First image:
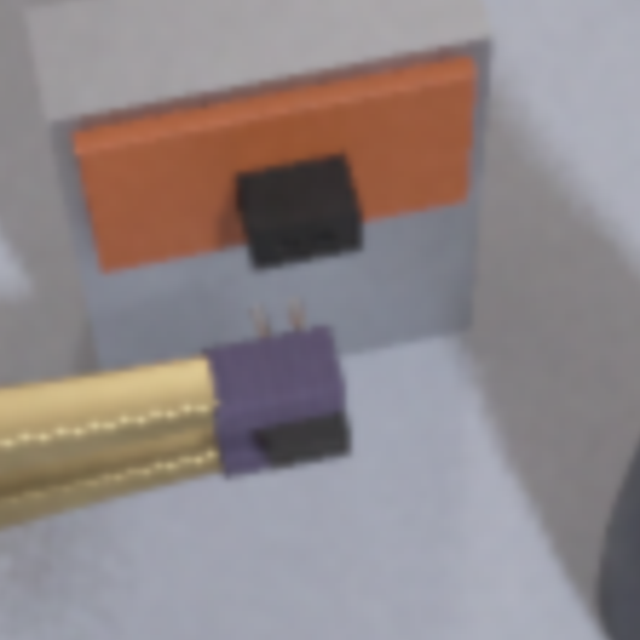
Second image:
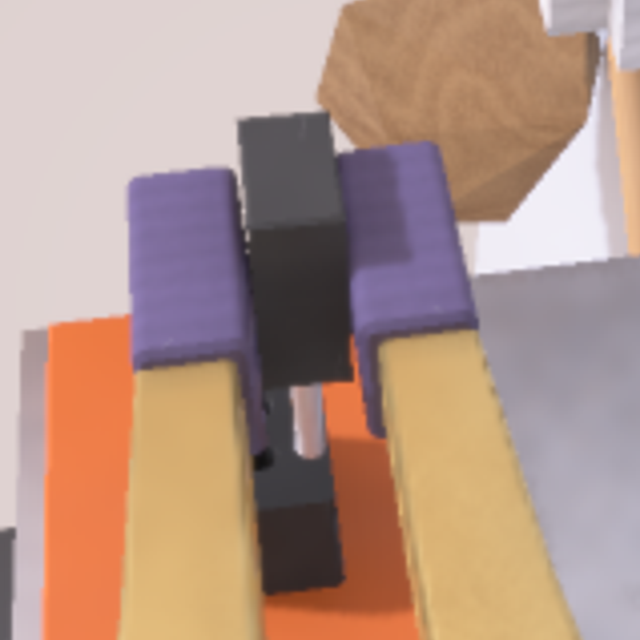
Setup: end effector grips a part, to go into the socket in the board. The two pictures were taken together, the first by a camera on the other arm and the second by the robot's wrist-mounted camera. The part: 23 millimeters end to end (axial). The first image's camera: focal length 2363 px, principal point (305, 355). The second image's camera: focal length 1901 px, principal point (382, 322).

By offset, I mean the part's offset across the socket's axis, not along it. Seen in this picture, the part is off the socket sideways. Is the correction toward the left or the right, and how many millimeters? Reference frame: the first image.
Toward the right, 6 mm

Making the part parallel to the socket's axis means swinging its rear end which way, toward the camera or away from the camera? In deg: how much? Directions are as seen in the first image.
toward, 2.2°

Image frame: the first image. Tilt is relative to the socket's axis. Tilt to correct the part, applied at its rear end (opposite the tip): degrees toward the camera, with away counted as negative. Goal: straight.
2.2°

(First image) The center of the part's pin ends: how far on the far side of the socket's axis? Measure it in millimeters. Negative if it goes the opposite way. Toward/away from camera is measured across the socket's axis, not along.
3
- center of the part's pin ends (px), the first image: (275, 304)
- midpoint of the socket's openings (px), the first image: (306, 242)
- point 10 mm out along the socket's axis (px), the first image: (322, 303)
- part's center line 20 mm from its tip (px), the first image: (307, 433)
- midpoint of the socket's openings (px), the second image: (255, 430)
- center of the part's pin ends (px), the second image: (307, 421)
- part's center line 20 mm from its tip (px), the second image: (292, 206)
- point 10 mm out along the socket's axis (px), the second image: (240, 336)
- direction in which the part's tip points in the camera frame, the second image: [0.02, 0.73, 0.69]
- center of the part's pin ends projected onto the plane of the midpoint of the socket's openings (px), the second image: (315, 481)
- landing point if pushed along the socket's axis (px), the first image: (266, 265)
